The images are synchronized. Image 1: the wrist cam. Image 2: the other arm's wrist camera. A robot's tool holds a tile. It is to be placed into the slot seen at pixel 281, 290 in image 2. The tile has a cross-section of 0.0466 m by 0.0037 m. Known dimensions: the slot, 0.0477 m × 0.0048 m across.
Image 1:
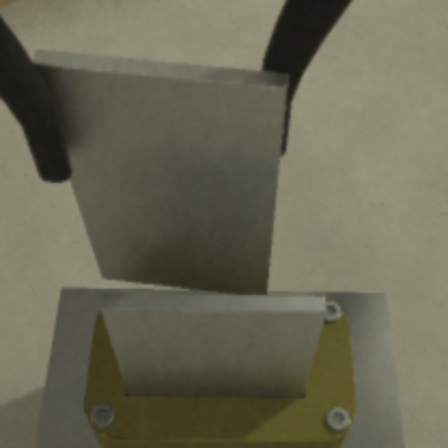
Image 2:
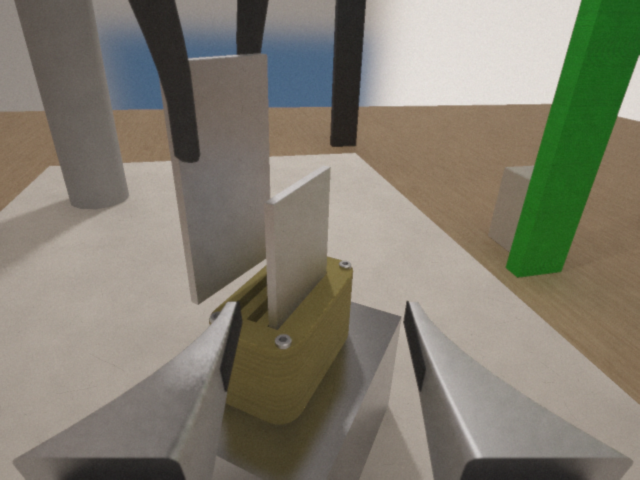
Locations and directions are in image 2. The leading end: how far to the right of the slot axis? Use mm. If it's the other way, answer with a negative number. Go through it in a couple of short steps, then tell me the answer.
Leading end at [235, 276], slot at [281, 290]
Gap along the axis ≈ 7.4 mm
Pushed straight in, it lands at [236, 290]
Its miss has a component of 44.3 px to the left
Scale that way ≈ 2.27 px/mm
Offset = 44.3 / 2.27 = 19.5 mm
Answer: -19.5
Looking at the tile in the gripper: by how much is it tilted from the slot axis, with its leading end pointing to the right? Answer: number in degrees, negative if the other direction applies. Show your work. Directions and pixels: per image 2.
Leading end at [235, 276]
50 mm back along its center line: [227, 166]
If it were straight, that would be at [226, 165]
The difference has a component of 1.1 px to the right
At about 2.71 px/mm, that's 1.1 / 2.71 = 0.4 mm
Its tail end leans asin(0.4 / 50) = 0° that way
Answer: 0
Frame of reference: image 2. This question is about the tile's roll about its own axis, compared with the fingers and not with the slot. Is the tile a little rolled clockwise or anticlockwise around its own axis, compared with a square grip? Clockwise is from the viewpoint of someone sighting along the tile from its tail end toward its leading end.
clockwise
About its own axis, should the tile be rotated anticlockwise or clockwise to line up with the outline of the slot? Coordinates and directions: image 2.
anticlockwise
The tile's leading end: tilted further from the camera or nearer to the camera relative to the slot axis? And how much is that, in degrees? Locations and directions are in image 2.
further, 1 deg
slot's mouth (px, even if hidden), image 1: [216, 352]
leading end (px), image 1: [185, 282]
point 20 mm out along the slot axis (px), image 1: [216, 322]
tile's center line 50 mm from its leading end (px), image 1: [173, 184]
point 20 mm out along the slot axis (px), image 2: [280, 251]
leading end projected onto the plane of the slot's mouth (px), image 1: [186, 294]
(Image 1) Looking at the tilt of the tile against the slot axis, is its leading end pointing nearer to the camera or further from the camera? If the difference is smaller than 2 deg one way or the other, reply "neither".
neither
